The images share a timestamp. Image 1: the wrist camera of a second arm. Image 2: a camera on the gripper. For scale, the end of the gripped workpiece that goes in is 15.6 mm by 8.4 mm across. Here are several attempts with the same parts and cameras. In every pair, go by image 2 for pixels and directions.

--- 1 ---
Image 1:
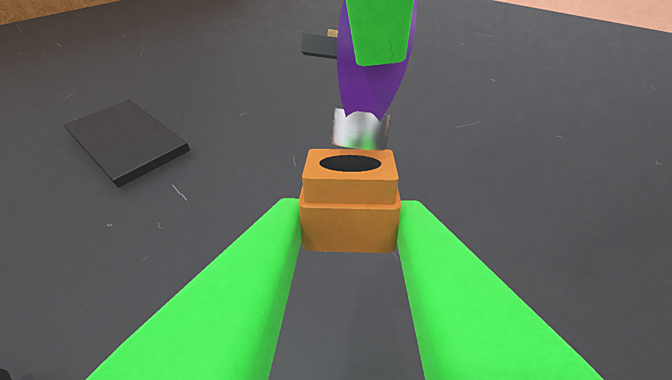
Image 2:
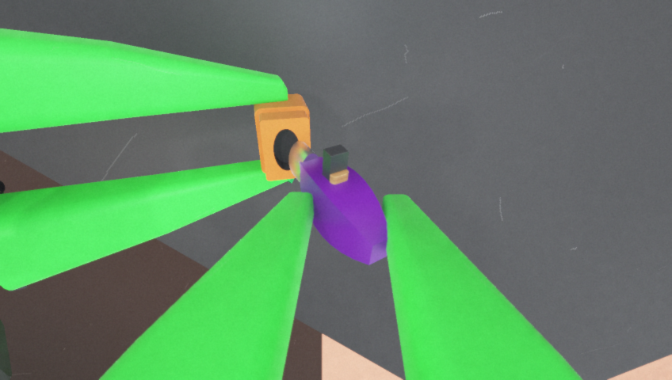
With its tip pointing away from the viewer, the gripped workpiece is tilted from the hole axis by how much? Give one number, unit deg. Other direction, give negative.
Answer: -10
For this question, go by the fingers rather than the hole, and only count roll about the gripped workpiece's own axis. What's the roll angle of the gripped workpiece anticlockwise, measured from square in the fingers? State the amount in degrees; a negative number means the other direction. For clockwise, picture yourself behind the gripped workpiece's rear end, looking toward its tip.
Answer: -5
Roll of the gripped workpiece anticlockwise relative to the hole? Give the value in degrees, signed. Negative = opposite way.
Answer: 0
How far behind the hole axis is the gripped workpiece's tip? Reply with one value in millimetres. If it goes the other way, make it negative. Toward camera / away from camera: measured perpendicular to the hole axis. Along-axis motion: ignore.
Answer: 2.7
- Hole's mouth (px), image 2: (286, 150)
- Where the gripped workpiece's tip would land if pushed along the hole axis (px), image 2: (297, 154)
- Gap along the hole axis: 3.1 mm

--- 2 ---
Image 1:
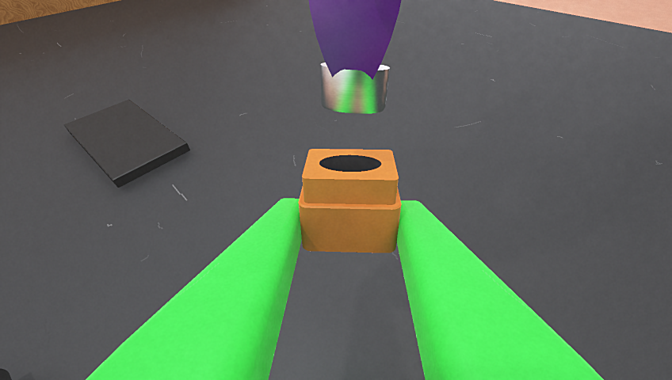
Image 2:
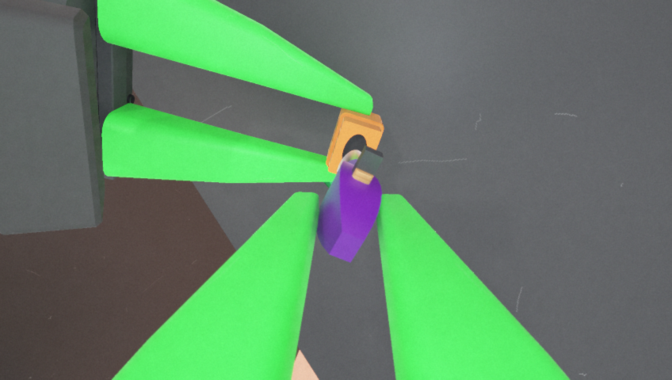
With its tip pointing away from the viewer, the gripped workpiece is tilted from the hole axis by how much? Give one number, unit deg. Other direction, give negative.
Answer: -2
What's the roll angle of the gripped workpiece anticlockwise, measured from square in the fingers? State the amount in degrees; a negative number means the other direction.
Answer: -24
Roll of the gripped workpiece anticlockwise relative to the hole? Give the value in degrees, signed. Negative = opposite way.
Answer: -7
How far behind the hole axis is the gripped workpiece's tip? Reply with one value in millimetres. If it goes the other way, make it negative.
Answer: -0.3
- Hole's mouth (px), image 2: (354, 152)
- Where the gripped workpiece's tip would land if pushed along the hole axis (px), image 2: (349, 151)
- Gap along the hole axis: 16.2 mm

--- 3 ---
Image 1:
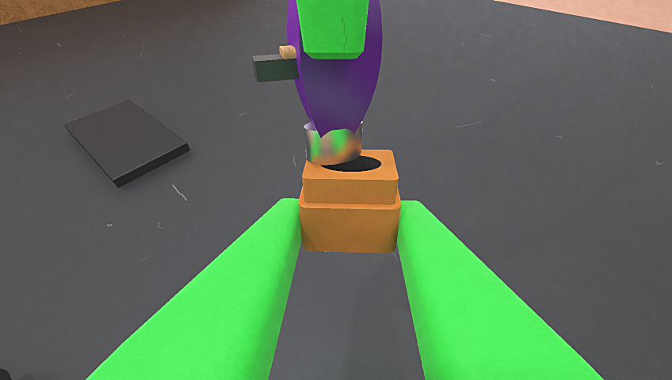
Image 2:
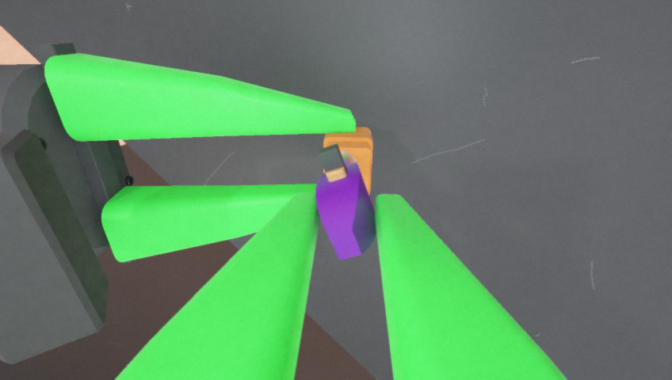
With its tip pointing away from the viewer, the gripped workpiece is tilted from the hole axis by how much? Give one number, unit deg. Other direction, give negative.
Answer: 0
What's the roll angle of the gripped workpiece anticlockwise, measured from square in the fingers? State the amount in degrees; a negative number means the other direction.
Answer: 20
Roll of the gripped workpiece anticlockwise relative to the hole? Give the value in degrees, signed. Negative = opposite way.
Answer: 20
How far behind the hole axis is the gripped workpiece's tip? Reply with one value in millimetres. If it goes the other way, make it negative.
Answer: -4.4
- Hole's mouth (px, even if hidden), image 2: (347, 176)
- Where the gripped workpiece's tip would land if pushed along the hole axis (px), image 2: (348, 166)
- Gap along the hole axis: 1.5 mm

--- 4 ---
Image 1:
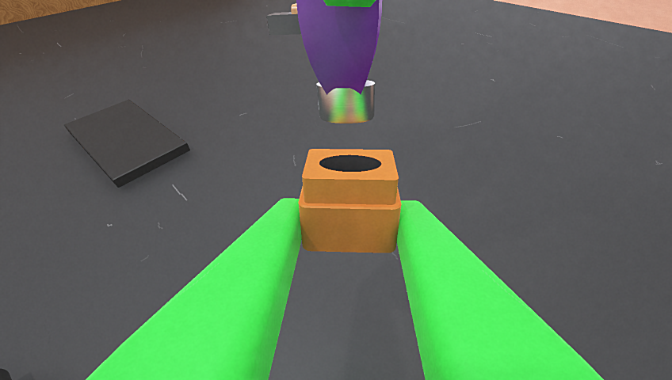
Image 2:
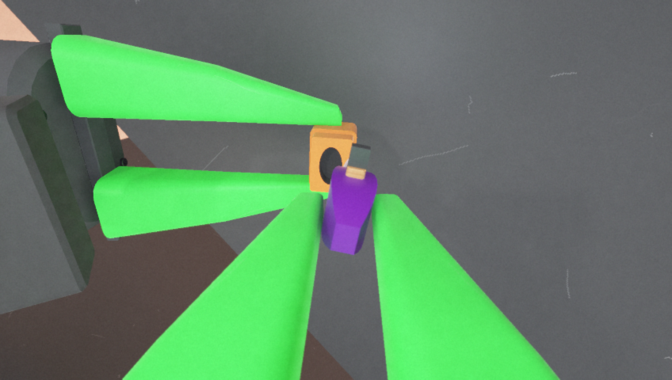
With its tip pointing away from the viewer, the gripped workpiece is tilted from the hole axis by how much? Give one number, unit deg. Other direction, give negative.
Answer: 3
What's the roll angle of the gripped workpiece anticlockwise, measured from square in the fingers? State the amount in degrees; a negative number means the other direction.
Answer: -10
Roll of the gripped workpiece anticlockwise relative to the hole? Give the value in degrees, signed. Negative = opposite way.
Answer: -7
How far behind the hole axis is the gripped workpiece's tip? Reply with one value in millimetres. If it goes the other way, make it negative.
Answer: -1.7
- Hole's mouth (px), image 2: (330, 166)
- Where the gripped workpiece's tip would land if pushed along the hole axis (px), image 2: (352, 165)
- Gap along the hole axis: 9.5 mm
